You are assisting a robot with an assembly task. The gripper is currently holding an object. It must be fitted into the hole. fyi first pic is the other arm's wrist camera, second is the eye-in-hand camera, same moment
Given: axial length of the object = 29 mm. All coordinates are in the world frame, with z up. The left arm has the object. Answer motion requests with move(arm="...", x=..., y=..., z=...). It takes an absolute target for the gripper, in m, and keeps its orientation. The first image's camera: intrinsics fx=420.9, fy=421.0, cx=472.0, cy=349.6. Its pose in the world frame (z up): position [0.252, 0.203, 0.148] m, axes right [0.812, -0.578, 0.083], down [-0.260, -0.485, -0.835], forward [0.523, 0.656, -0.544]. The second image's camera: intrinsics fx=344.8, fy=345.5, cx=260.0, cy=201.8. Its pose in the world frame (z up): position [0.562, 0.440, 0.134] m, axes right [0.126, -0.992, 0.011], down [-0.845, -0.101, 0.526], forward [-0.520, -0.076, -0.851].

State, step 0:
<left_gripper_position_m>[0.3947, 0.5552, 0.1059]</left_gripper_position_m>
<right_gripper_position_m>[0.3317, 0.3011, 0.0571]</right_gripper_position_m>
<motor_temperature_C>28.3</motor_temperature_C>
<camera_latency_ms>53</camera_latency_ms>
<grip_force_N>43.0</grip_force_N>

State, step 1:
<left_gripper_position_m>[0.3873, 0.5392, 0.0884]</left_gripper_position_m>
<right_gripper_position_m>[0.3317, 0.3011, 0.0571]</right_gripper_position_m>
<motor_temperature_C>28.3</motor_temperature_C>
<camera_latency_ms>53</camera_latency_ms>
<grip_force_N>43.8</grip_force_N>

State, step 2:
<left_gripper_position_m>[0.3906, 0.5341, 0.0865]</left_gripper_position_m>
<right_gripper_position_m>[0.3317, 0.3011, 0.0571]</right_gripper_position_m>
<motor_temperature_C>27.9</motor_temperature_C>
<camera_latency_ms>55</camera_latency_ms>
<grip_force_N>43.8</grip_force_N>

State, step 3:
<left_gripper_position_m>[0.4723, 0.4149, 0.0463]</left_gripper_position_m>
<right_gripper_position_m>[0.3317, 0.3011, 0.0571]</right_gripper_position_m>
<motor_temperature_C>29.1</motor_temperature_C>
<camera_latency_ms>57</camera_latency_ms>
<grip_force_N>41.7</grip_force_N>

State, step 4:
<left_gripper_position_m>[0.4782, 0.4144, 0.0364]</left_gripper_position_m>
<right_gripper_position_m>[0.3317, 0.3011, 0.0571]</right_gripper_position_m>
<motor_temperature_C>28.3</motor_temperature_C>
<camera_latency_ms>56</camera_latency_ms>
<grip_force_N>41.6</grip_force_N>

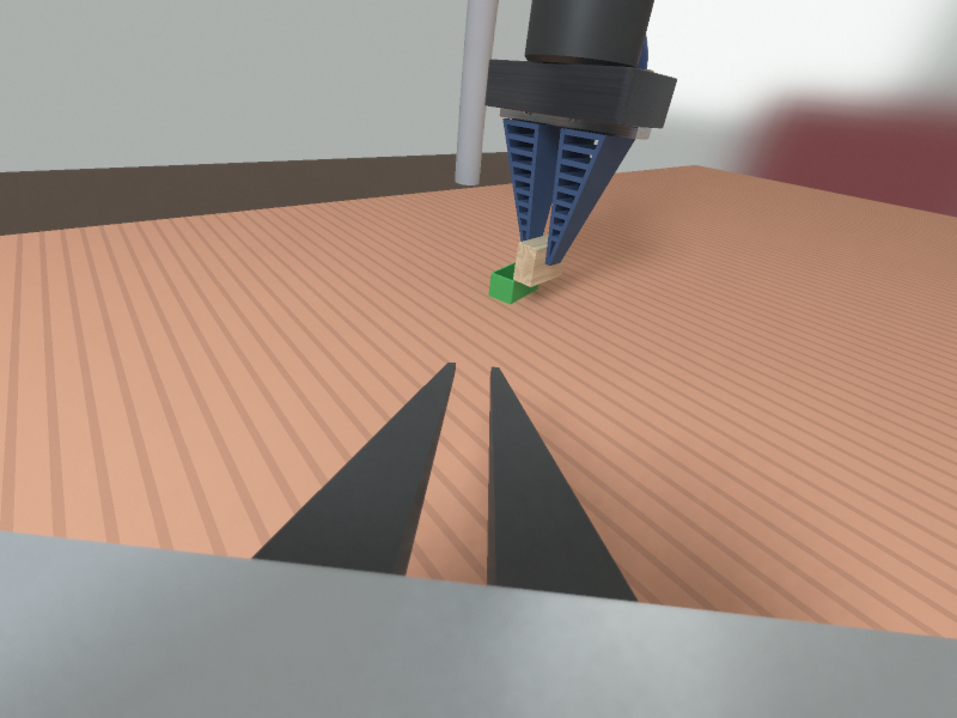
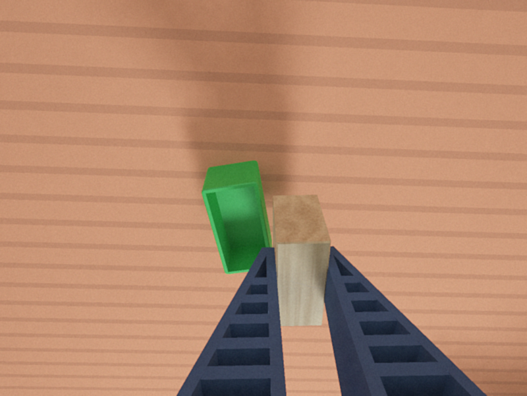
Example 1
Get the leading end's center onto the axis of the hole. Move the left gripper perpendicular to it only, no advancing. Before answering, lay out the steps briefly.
Now at [0.4782, 0.4144, 0.0364]
Move by [-0.0021, 0.0218, 0.0000]
x: 0.4782 - 0.0021 = 0.4761
y: 0.4144 + 0.0218 = 0.4362
z: 0.0364 + 0.0000 = 0.0364
=> move(arm="left", x=0.4761, y=0.4362, z=0.0364)
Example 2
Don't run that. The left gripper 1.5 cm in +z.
move(arm="left", x=0.4782, y=0.4144, z=0.0514)
